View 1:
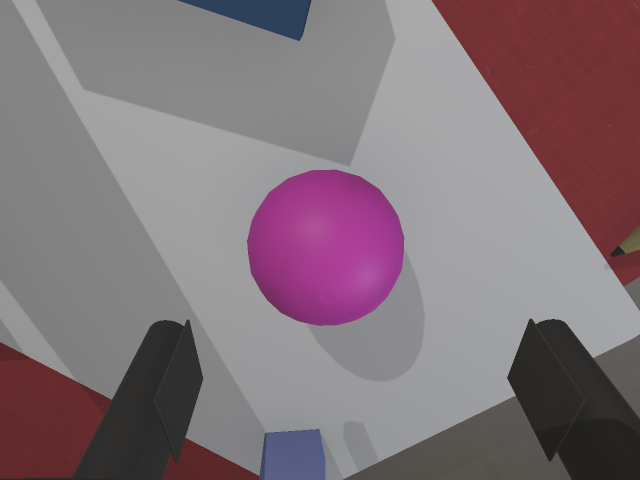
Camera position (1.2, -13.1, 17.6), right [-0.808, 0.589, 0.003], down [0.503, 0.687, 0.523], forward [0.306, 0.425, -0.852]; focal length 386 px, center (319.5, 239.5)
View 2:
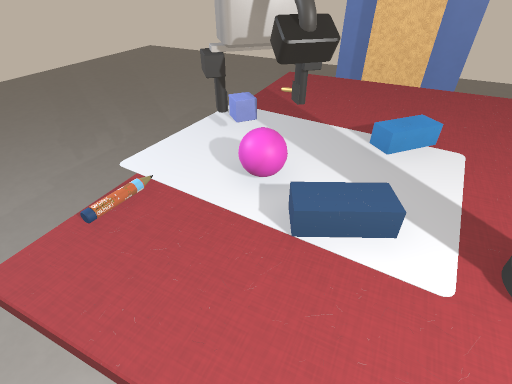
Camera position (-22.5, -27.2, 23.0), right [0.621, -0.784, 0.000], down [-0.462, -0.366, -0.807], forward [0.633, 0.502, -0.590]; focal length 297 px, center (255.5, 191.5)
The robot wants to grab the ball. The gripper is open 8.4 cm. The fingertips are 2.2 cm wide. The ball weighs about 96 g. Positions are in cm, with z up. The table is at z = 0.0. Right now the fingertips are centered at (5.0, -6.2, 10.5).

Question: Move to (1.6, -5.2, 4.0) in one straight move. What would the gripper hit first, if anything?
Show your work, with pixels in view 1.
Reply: Path of the gripper's tip: (357, 350) to (430, 201)
Height above the table: 10.5 cm to 4.0 cm
After 4.9 cm, a finger hits the ball at (290, 266).
Answer: The ball

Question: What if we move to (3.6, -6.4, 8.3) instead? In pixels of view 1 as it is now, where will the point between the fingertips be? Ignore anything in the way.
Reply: (385, 271)

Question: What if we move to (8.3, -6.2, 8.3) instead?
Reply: (269, 339)

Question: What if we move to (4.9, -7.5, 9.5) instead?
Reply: (331, 292)
